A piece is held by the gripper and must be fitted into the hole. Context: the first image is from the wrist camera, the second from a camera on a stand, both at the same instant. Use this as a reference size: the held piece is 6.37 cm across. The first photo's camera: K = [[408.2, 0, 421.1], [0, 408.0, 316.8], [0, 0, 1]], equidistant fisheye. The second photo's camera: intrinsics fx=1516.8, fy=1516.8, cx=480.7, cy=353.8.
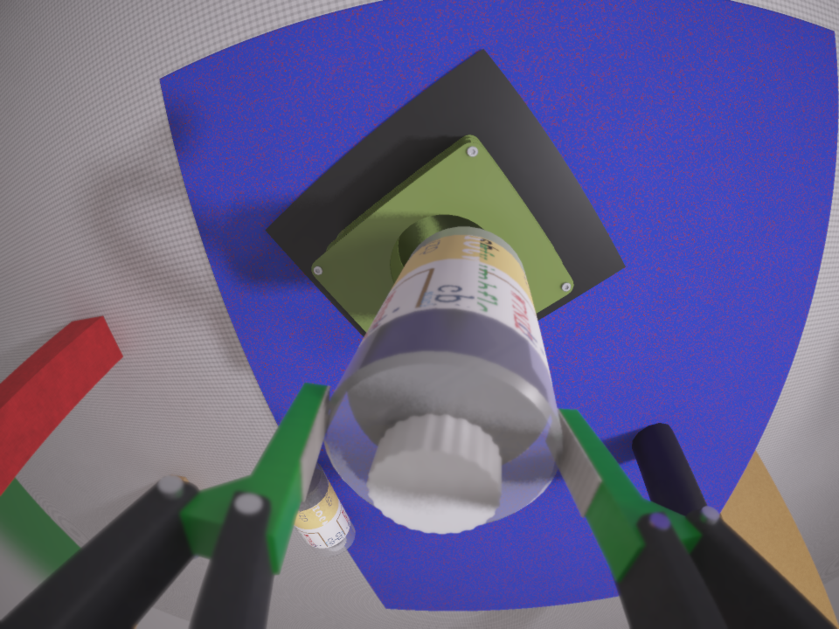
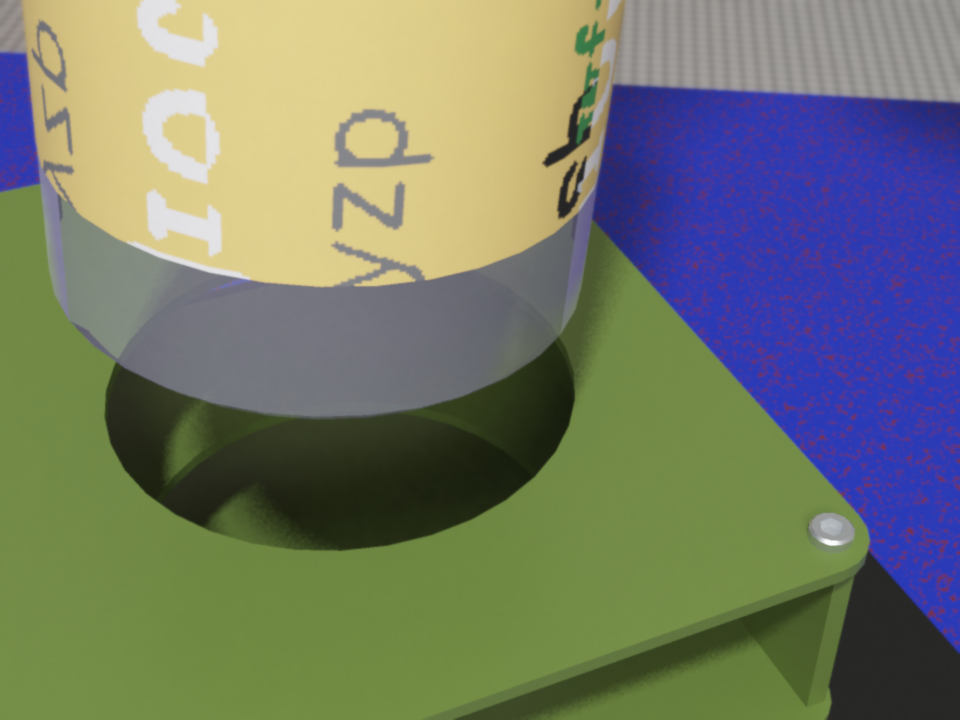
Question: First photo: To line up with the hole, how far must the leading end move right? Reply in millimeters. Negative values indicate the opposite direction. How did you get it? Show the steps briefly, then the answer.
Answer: Leading end at [464, 285], hole at [445, 268]
Gap along the axis ≈ 28.2 mm
Pushed straight in, it lands at [464, 265]
Its miss has a component of 19.3 px right
Scale that way ≈ 1.72 px/mm
Offset = 19.3 / 1.72 = 11.2 mm
=> -11.2

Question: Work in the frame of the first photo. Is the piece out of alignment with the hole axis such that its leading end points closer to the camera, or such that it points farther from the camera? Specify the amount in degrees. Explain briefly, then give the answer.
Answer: If it were straight, the piece would be seen about 25° from end-on
It's seen about 21° from end-on
Its rear end leans 25 - 21 = 4° closer to the camera, so its leading end points farther from the camera
=> 4° farther

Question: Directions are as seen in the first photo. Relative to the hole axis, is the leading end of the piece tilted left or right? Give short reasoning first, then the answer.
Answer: Leading end at [464, 285]
50 mm back along its center line: [458, 330]
If it were straight, that would be at [464, 337]
The difference has a component of 6.6 px left
At about 2.45 px/mm, that's 6.6 / 2.45 = 2.7 mm
Its rear end leans asin(2.7 / 50) = 3° that way, so its leading end points right
=> right

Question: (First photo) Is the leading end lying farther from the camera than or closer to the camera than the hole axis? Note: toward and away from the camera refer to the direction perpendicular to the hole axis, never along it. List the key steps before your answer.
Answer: The first photo: leading end at [464, 285], hole at [445, 268]
The second photo: leading end at [320, 264], hole at [342, 381]
Let g be the gap along the axis, d the offset away from the first photo's camera, and s the offset to the right in the first photo
s ≈ 11.2 mm
In the first photo it looks 7.9 mm out along the axis: 0.39 g + 0.92 d - 0.06 s = 7.9
In the second photo it looks 14.5 mm out along the axis: 0.77 g + 0.23 d - 0.59 s = 14.5
Solving: g = 28.2 mm, d = -2.6 mm
=> closer
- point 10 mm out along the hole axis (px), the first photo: [444, 275]
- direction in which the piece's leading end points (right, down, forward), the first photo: [0.15, -0.43, 0.89]
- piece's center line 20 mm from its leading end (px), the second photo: [324, 117]
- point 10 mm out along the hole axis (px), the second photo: [338, 324]
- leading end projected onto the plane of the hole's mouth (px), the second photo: [332, 436]

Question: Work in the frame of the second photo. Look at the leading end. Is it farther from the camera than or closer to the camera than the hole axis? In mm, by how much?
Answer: 11.4 mm closer

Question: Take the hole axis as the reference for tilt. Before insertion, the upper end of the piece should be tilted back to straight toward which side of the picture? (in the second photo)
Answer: Left

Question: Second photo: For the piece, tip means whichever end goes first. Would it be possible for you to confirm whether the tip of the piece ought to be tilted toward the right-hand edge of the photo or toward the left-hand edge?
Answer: It ought to be tilted toward the right-hand edge.
